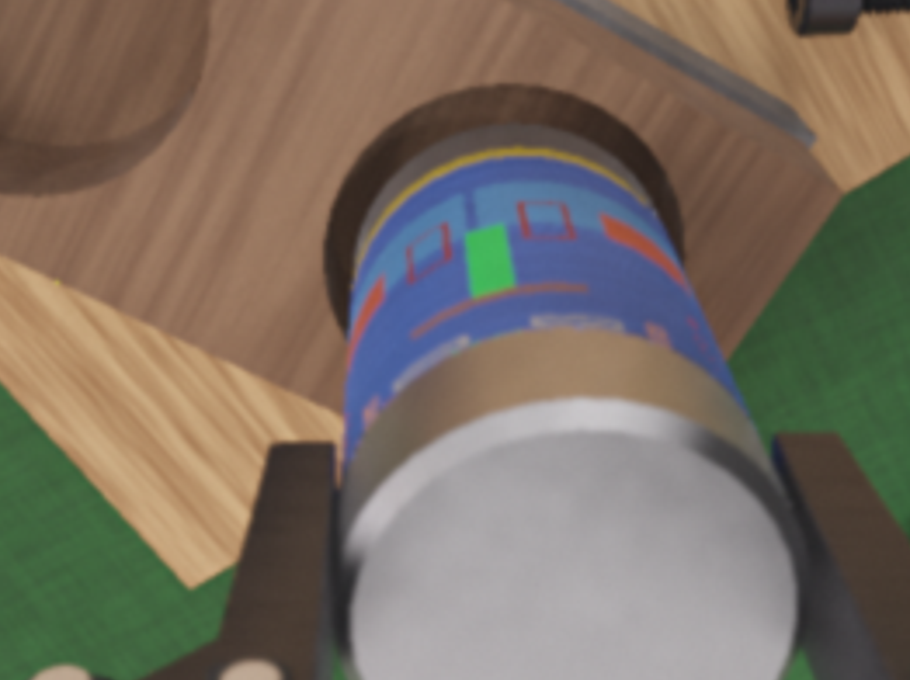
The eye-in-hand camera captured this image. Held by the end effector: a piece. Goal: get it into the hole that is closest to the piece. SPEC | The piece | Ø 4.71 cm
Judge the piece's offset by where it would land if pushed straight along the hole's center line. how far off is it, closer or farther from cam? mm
farther, 1 mm
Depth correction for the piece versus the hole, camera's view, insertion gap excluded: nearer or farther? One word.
nearer
